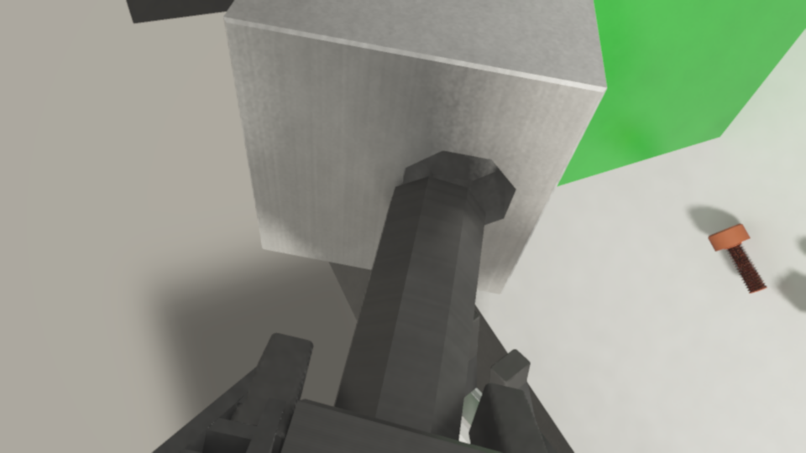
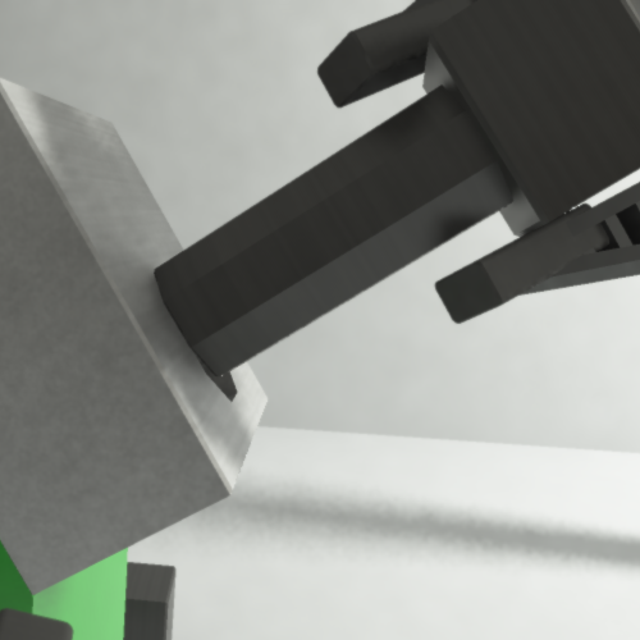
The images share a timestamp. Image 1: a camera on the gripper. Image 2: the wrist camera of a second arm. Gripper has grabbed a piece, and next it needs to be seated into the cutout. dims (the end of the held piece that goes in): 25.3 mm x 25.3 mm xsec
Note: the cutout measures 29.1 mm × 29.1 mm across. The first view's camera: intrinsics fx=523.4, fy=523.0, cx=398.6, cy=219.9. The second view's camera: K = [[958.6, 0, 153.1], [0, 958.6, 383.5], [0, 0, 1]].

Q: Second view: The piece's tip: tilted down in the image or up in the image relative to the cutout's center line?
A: Down
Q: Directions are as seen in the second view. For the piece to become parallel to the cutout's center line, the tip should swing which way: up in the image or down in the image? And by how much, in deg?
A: Up, 2 degrees
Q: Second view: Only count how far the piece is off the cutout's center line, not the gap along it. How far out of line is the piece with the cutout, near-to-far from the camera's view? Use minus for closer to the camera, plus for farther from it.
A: -7.4 mm
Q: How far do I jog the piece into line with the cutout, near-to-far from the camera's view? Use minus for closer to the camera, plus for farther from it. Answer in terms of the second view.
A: +7.4 mm
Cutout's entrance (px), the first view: (455, 194)
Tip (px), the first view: (435, 210)
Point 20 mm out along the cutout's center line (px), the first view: (448, 255)
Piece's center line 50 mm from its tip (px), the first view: (401, 382)
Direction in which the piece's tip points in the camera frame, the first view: [0.19, -0.75, 0.63]
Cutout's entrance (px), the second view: (201, 338)
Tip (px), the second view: (189, 323)
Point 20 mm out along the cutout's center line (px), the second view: (283, 292)
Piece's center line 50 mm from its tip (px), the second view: (406, 189)
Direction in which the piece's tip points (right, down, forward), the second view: [-0.83, 0.50, 0.25]
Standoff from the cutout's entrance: 0.6 mm
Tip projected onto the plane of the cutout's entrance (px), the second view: (186, 325)
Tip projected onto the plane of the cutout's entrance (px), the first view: (436, 208)
